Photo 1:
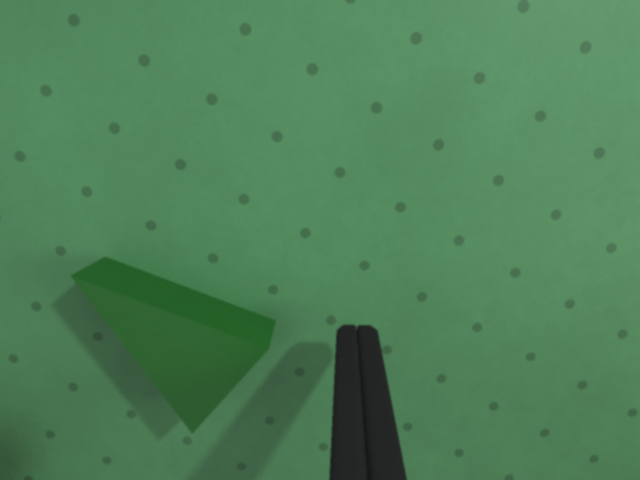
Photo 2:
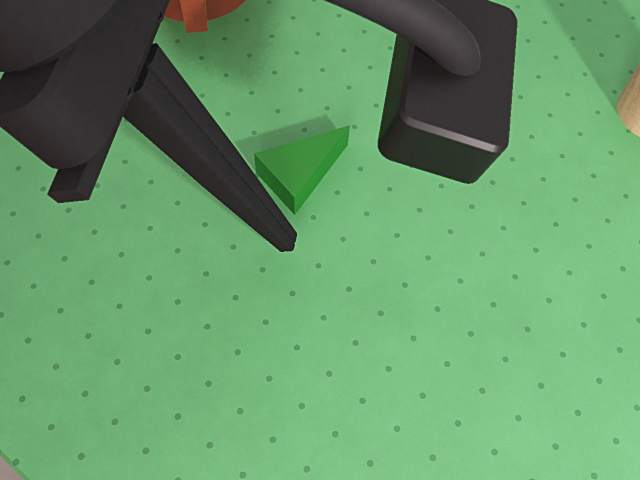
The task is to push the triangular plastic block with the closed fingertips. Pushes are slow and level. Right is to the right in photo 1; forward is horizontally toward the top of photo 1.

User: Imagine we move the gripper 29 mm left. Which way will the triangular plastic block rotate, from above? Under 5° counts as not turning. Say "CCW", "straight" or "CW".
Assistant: straight

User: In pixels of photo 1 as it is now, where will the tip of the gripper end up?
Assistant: (247, 331)

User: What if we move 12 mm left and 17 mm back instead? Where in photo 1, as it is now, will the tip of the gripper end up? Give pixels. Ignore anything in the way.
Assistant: (312, 389)
